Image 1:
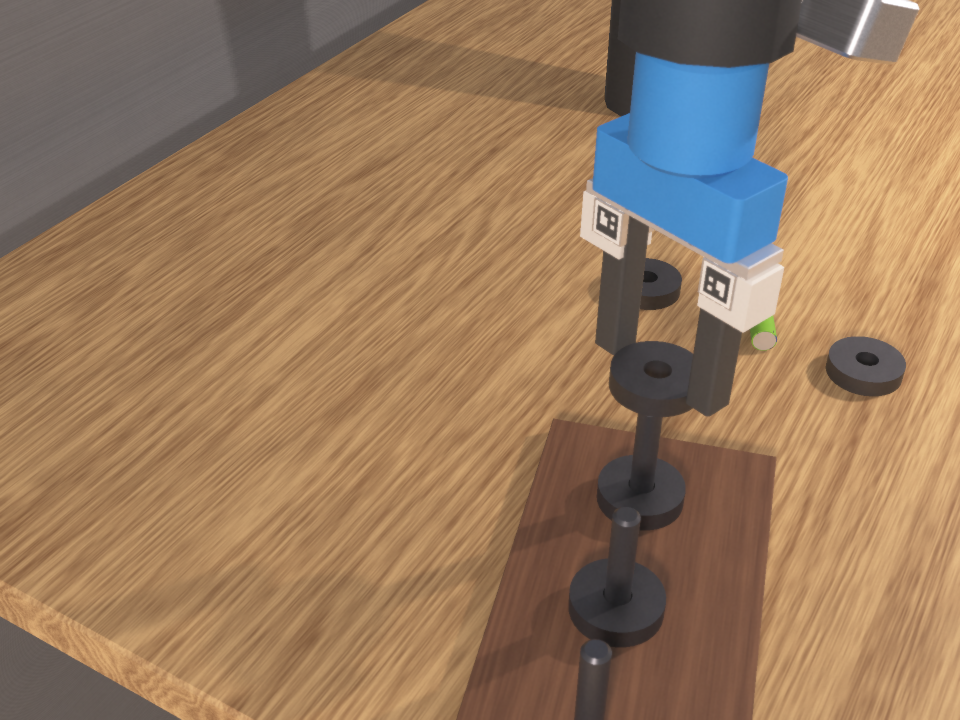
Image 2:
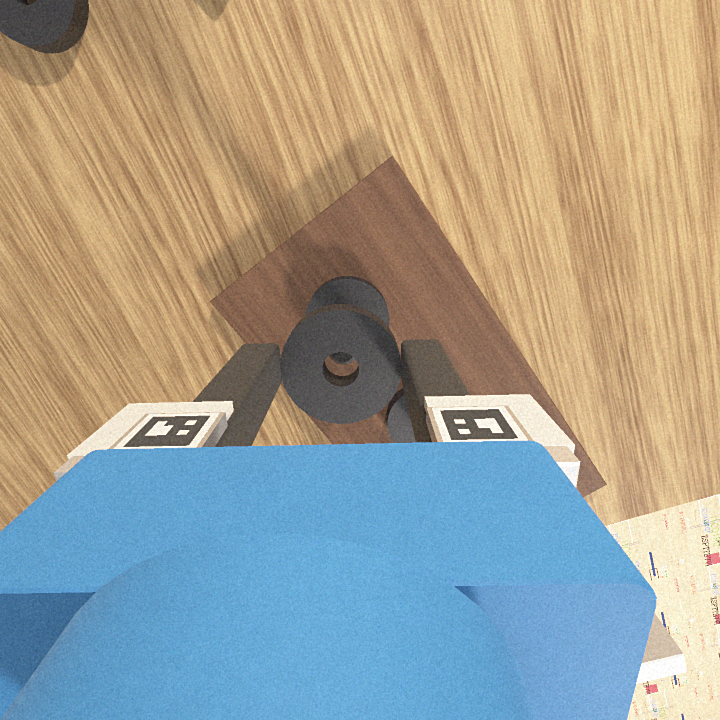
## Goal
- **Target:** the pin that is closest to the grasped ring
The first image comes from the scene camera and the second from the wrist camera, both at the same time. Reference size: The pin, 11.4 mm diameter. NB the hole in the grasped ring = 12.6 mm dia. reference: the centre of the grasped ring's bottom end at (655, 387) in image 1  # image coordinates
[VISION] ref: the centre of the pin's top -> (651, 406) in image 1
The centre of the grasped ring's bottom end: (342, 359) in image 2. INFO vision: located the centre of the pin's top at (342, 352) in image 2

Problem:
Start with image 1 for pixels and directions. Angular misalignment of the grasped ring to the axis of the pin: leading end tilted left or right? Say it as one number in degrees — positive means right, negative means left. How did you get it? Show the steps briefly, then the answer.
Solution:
Leading end at (655, 387)
10 mm back along its center line: (657, 369)
If it were straight, that would be at (657, 369)
The difference has a component of 0.1 px right
At about 2.3 px/mm, that's 0.1 / 2.3 = 0.0 mm
Its rear end leans asin(0.0 / 10) = 0° that way
Answer: 0

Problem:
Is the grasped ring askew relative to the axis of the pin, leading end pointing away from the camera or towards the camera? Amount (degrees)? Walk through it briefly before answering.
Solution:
Leading end at (655, 387)
10 mm back along its center line: (657, 369)
If it were straight, that would be at (657, 369)
The difference has a component of 0.0 px towards the camera
At about 1.4 px/mm, that's 0.0 / 1.4 = 0.0 mm
Its rear end leans asin(0.0 / 10) = 0° that way
Answer: 0°

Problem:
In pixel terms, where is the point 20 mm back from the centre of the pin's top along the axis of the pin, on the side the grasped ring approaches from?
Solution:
(655, 371)

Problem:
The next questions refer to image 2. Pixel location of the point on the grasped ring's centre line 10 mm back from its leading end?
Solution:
(340, 369)

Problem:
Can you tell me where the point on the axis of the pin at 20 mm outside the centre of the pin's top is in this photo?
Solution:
(339, 370)

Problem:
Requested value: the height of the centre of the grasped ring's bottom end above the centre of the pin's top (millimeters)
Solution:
11.0 mm

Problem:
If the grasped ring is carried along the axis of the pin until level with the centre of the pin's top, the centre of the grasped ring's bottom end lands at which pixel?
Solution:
(343, 350)

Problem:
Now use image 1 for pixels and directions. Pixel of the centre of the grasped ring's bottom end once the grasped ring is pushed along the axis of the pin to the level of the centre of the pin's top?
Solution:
(653, 406)

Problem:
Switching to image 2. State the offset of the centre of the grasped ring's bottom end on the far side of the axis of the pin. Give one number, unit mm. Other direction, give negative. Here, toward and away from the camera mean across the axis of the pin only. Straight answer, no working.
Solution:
-0.7

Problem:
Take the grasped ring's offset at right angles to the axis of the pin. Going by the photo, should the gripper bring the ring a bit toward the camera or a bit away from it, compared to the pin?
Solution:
A bit away from the camera, 0.7 mm.
